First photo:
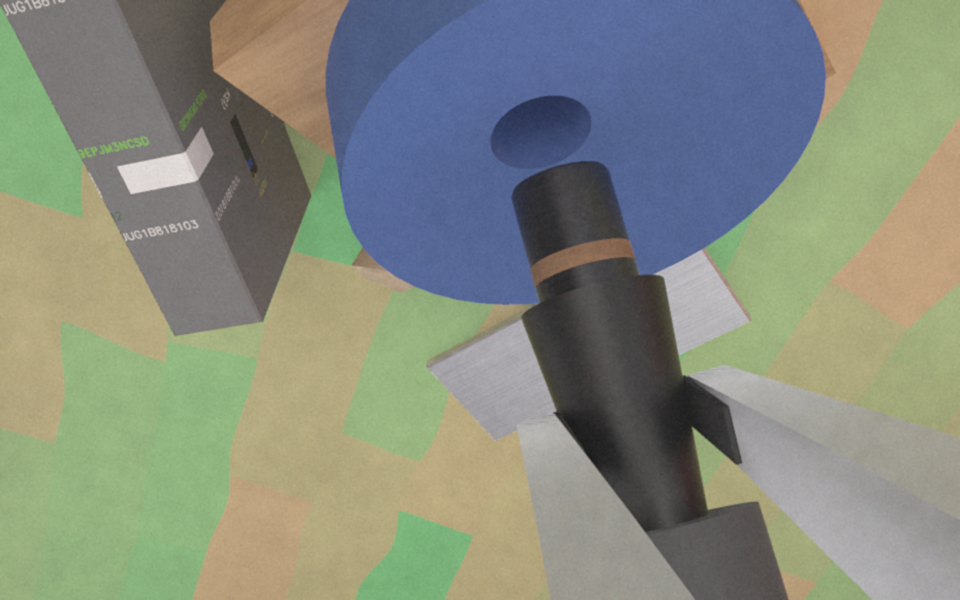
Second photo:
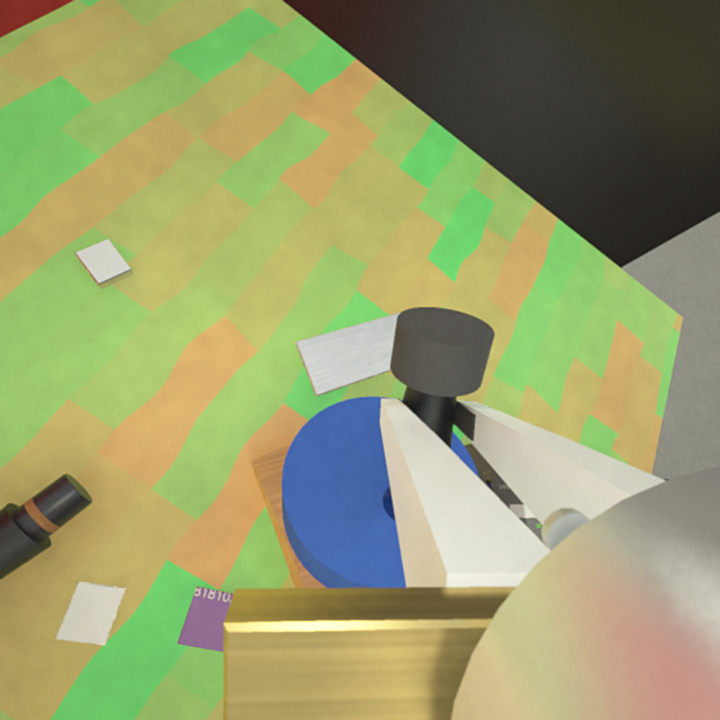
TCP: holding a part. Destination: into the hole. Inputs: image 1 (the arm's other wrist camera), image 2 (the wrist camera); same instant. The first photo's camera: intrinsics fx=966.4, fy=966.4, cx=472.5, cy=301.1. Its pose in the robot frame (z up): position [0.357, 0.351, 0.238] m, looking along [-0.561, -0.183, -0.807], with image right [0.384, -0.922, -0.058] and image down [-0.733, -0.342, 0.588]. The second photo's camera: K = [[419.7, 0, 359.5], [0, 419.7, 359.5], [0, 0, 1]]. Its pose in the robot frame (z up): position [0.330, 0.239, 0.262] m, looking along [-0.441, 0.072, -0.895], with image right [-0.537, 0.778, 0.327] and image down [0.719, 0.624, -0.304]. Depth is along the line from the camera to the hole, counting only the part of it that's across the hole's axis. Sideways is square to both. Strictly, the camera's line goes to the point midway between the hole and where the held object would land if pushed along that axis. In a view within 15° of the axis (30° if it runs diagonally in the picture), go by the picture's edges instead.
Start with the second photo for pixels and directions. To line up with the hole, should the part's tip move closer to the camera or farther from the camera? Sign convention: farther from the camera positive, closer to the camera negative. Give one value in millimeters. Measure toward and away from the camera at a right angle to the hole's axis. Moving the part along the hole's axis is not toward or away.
1.9

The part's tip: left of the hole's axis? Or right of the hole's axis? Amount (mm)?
Right, 1.0 mm

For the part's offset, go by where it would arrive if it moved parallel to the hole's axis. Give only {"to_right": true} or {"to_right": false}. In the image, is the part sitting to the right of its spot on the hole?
{"to_right": true}

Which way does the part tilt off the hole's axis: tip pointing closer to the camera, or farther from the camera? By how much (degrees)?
Closer, 17°
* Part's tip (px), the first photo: (558, 181)
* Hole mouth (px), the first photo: (541, 133)
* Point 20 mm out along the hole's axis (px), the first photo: (565, 211)
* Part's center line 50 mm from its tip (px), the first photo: (632, 440)
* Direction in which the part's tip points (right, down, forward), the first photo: [-0.24, -0.95, 0.21]
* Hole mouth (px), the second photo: (403, 502)
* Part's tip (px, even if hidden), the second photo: (409, 494)
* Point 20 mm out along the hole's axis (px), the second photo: (412, 484)
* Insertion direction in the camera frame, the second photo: [-0.13, 0.66, 0.74]
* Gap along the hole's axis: 14.4 mm
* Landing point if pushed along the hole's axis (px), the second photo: (403, 506)
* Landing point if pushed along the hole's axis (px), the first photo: (541, 126)
